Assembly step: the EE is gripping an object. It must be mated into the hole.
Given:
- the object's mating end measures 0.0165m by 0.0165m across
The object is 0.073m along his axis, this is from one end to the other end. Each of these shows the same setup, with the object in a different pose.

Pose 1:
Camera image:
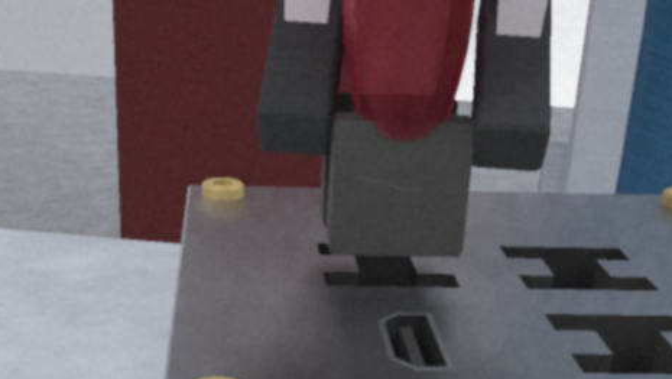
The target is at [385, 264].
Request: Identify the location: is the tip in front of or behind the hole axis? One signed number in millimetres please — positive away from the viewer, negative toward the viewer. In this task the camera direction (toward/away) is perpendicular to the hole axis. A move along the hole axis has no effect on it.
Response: 0.0

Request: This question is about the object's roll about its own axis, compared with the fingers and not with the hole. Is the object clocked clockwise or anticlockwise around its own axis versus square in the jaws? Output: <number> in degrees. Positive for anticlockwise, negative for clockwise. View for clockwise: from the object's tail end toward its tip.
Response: 9

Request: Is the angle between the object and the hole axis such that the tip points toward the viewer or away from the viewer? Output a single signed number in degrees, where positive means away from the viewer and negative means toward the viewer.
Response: 0

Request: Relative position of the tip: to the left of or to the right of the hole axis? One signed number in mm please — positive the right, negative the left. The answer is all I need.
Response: 0.0
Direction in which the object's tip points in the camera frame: [-0.03, 0.89, 0.45]

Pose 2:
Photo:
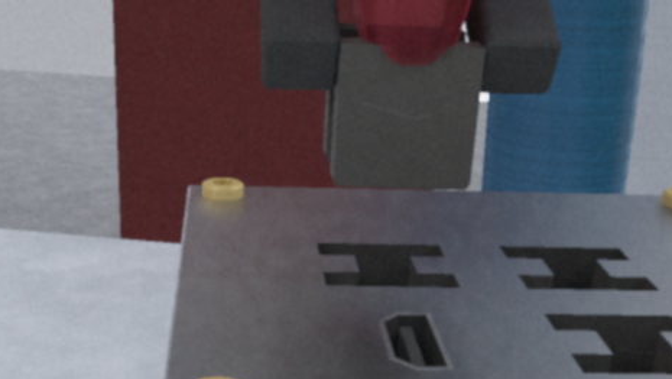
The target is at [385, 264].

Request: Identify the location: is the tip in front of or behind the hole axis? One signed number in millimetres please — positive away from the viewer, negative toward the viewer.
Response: 0.0

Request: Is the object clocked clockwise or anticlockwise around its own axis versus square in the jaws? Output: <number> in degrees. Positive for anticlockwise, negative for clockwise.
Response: 0

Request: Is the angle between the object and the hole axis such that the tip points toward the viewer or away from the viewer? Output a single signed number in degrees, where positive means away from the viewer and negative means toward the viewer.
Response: 0

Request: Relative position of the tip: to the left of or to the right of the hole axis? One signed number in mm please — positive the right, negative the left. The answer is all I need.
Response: 0.0
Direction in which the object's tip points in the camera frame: [-0.04, 0.89, 0.45]

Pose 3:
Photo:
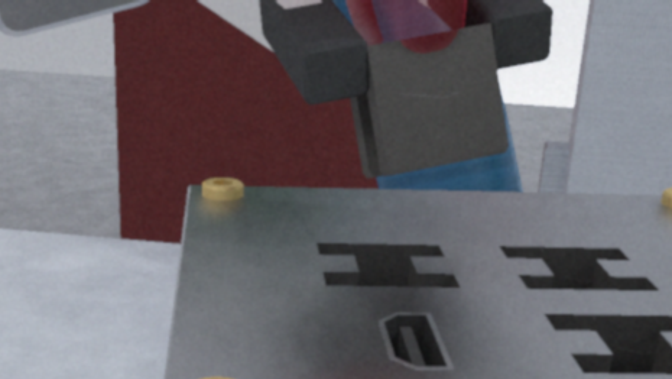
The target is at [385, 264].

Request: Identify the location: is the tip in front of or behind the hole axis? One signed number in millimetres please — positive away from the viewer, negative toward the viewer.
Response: 14.6

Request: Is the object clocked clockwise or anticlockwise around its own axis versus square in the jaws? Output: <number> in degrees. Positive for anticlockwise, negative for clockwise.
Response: -2

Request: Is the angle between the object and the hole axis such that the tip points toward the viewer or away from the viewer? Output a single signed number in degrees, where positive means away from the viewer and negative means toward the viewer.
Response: -13

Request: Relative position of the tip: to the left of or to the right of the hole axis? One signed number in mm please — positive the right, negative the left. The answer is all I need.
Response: 5.3
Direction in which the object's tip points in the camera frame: [0.19, 0.96, 0.20]

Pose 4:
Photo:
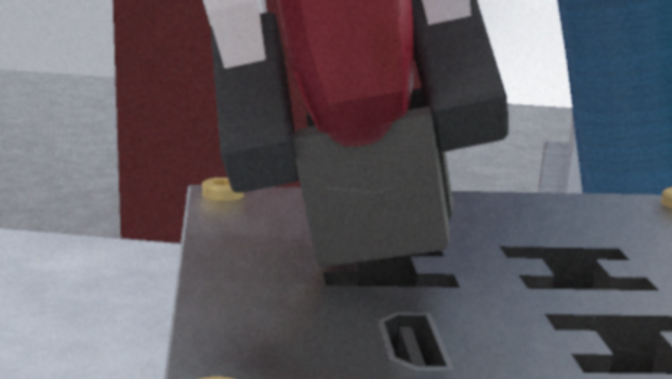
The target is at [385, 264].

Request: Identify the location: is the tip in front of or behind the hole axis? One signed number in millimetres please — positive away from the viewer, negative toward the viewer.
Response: 0.0

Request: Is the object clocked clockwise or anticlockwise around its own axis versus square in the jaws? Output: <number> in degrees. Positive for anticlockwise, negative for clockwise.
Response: -9

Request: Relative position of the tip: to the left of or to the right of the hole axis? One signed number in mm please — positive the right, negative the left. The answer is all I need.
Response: 0.1
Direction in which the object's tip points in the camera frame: [0.20, 0.88, 0.43]

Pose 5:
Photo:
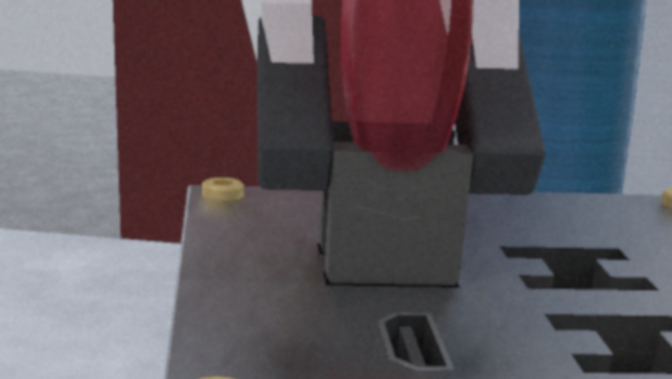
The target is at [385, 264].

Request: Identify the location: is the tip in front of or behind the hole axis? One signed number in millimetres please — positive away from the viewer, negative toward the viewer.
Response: 0.0

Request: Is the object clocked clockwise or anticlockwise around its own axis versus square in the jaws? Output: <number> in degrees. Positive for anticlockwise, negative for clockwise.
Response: 0

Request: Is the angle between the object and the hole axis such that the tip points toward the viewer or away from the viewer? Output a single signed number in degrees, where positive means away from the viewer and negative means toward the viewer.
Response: 0

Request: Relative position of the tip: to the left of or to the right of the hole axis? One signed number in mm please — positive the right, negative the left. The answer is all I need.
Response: 0.0
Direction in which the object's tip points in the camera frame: [-0.03, 0.89, 0.45]

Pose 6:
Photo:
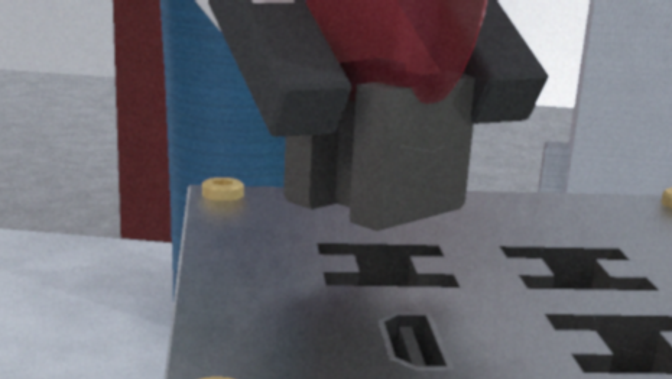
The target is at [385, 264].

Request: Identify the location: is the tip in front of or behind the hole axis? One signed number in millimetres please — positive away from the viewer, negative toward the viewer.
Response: 0.4

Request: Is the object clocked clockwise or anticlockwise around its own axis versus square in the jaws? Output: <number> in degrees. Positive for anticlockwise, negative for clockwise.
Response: 20

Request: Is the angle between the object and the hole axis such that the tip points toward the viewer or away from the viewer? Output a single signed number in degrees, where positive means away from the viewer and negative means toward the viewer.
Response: 0

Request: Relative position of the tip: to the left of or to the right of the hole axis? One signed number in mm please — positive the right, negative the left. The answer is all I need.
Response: -2.0
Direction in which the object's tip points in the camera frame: [-0.03, 0.89, 0.45]

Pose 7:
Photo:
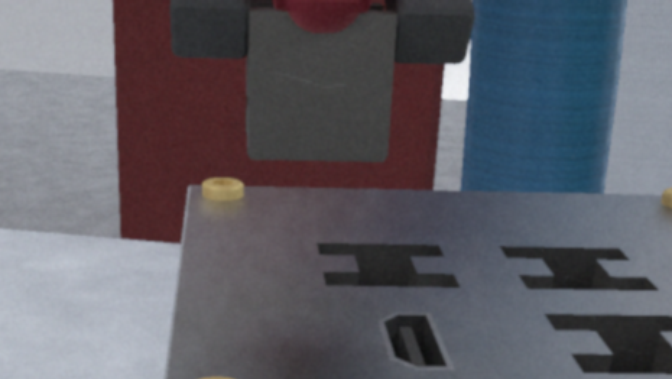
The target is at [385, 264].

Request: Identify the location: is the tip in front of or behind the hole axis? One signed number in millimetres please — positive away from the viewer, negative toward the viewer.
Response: -2.1

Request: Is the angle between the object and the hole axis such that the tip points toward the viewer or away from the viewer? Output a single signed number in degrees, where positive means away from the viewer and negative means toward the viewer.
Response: -2

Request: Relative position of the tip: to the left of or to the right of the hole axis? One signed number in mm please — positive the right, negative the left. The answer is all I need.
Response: -10.1
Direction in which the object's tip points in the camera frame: [-0.03, 0.91, 0.41]

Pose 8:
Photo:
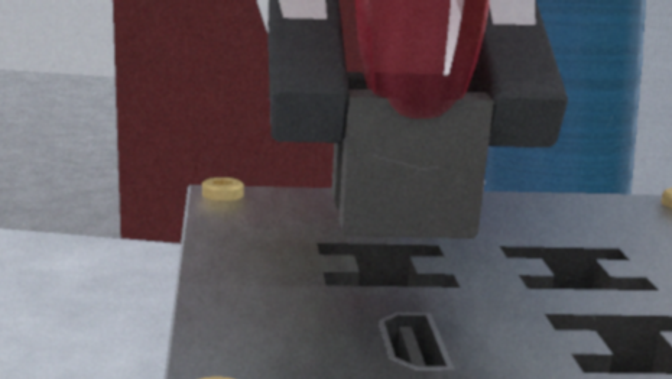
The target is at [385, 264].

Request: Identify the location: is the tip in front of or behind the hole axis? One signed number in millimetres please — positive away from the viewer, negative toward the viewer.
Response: -1.6

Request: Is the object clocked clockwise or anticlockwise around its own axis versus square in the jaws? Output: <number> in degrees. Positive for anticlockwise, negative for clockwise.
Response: 0

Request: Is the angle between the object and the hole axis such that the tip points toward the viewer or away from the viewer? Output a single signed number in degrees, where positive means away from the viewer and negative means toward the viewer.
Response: 0

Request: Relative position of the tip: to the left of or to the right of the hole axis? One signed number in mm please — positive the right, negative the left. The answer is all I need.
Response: 1.6
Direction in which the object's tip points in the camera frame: [-0.03, 0.89, 0.45]
